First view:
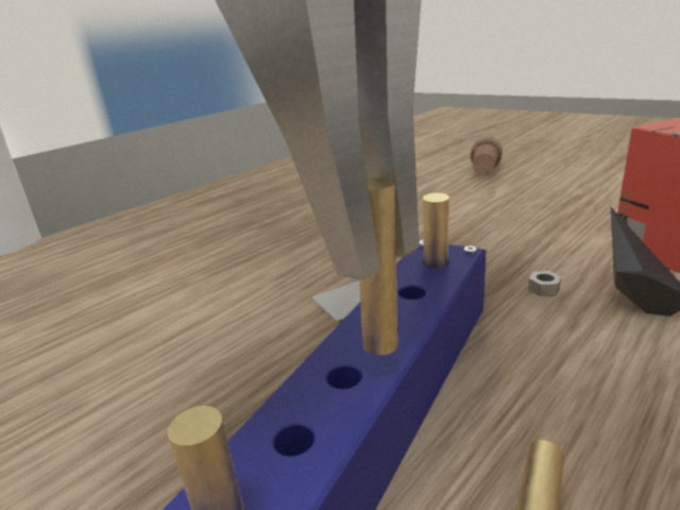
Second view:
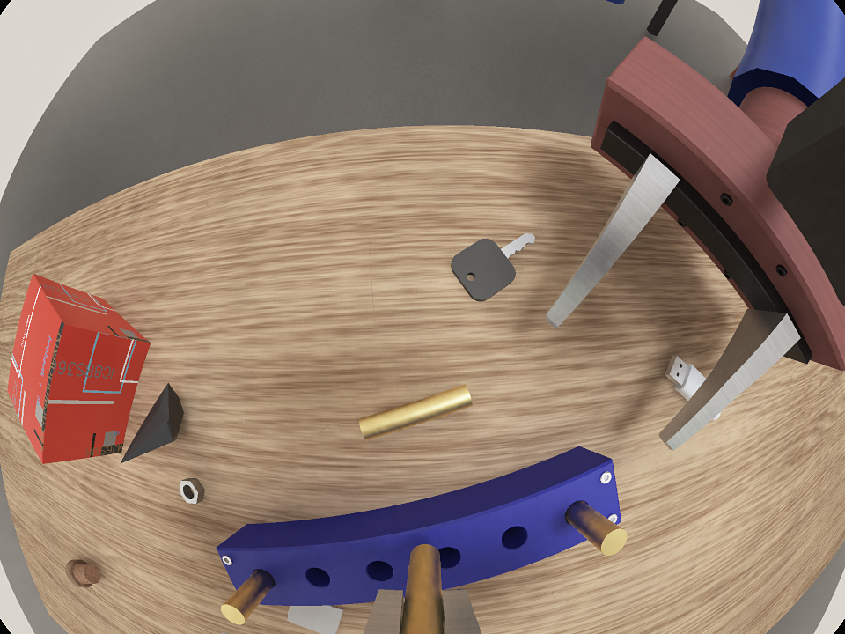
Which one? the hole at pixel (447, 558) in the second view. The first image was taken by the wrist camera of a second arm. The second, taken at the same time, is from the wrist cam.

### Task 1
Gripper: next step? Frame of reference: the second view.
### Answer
Shift the grasped piece 7.7 mm right and 8.2 mm to the far side. Then slide it straight in.
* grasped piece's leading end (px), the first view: (380, 344)
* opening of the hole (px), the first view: (344, 376)
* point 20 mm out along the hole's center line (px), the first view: (338, 318)
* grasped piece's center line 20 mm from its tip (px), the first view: (378, 282)
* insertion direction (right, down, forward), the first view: [0.08, 0.90, 0.43]
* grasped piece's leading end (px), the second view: (425, 556)
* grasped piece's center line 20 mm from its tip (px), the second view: (423, 589)
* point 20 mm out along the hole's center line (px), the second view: (451, 588)
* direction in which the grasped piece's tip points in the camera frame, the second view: [0.03, 0.19, 0.98]
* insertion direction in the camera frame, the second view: [0.00, 0.19, 0.98]
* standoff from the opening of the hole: 10.1 mm
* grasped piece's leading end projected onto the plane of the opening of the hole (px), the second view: (425, 542)
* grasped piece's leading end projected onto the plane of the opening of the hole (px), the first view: (382, 372)
